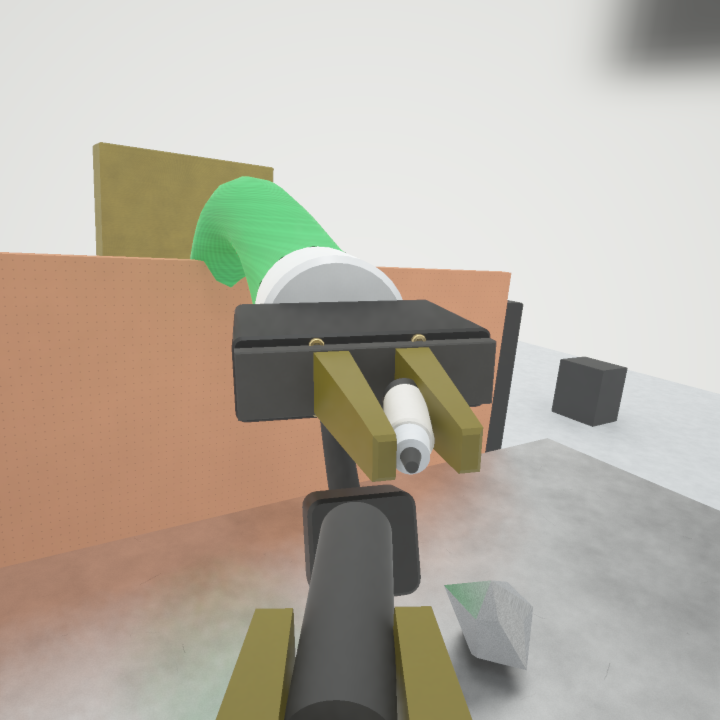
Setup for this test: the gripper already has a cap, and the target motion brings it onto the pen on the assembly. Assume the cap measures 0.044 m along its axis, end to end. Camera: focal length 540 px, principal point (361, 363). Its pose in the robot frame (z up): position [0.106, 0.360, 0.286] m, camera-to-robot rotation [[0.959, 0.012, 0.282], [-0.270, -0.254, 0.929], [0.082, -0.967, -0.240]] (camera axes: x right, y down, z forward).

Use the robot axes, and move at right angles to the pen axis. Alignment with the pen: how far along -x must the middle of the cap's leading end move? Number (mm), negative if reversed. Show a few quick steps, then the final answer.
Move right ≈ 11.5 mm, along [0.95, -0.31, 0.10]
Move to the far side ≈ -8.3 mm, along [0.11, 0.00, -0.99]
x: 11.5 × 0.95 + -8.3 × 0.11 = 10.0 mm
=> -10.0
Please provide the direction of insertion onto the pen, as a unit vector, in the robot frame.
[0.30, 0.95, 0.03]
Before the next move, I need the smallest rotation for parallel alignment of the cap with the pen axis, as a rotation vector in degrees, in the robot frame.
[0, 0, 0]
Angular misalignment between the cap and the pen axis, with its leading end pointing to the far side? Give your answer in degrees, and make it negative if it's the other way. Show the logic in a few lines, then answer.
Leading end at (356, 532)
30 mm back along its center line: (346, 652)
If it were straight, that would be at (346, 652)
The difference has a component of 0.0 px to the far side
At about 5.71 px/mm, that's 0.0 / 5.71 = 0.0 mm
Its back end leans asin(0.0 / 30) = 0° that way
=> 0
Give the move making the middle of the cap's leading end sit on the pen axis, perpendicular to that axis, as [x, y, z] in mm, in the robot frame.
[10.0, -3.5, 9.5]
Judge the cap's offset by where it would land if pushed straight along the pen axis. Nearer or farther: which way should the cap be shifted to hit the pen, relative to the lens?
Nearer
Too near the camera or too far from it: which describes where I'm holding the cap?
Too far from it.
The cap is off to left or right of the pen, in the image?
Left
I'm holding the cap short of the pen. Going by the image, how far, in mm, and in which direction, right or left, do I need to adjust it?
11.5 mm, right
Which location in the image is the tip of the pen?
(411, 467)
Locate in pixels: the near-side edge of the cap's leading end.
(355, 501)
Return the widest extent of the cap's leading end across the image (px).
71
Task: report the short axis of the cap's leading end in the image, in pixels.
62
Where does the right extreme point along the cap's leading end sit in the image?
(391, 532)
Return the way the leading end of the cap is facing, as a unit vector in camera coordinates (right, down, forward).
[0.04, -0.27, 0.96]
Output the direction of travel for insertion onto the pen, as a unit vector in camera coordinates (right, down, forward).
[0.04, -0.27, 0.96]
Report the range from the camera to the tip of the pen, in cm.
11.7 cm
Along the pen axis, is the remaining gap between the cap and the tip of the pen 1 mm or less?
no
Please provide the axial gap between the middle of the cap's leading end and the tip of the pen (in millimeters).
11.6
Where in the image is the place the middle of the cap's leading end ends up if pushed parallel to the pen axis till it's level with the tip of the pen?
(358, 502)
